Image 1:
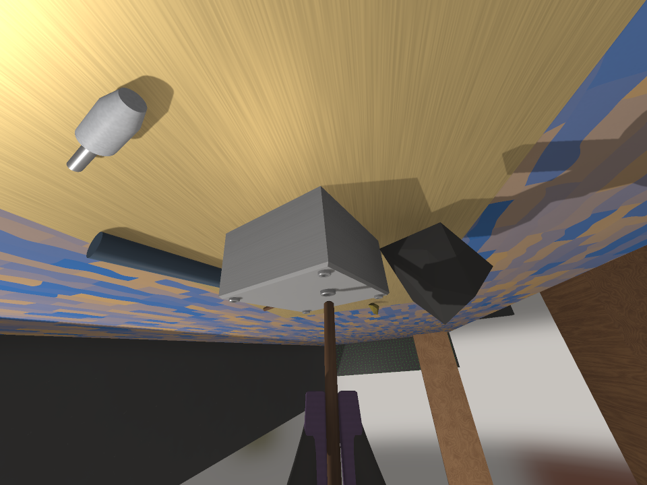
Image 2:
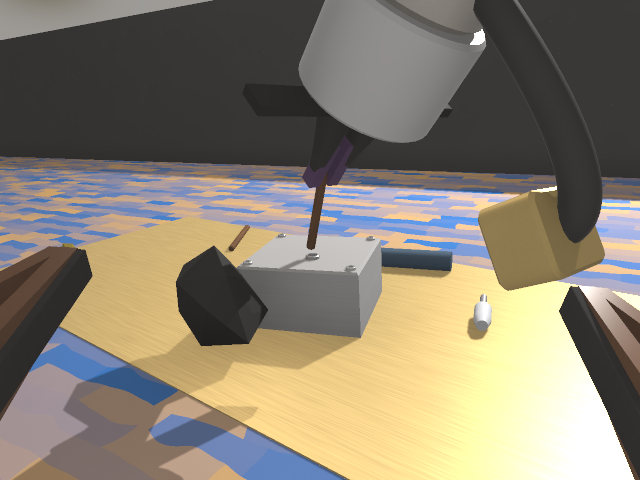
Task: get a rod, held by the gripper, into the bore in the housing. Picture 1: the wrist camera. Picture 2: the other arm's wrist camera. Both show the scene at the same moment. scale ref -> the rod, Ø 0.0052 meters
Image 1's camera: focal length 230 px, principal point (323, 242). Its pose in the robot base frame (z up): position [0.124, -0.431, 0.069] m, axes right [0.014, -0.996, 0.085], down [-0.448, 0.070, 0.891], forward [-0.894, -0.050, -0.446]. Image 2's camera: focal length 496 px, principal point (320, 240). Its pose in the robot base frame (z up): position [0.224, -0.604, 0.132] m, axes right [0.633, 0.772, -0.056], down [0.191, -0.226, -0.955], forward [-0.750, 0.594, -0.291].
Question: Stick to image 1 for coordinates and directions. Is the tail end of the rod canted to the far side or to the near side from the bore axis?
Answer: near side
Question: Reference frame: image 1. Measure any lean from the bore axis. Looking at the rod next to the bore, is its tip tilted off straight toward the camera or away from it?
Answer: Its tip is tilted off away from the camera.
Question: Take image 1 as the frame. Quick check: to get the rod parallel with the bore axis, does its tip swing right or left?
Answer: left
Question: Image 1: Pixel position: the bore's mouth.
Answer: (328, 294)
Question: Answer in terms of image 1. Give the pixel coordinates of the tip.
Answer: (328, 302)
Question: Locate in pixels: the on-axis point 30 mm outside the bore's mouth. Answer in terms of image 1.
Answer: (334, 359)
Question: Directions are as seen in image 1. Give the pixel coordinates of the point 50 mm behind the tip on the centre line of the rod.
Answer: (332, 426)
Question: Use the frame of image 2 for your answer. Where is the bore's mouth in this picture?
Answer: (312, 254)
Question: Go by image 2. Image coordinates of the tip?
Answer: (310, 248)
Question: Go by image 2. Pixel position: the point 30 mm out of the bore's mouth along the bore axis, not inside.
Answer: (309, 204)
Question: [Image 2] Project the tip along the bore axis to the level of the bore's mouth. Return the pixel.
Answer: (310, 254)
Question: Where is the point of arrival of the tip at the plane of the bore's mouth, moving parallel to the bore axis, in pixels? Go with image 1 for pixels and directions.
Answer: (328, 295)
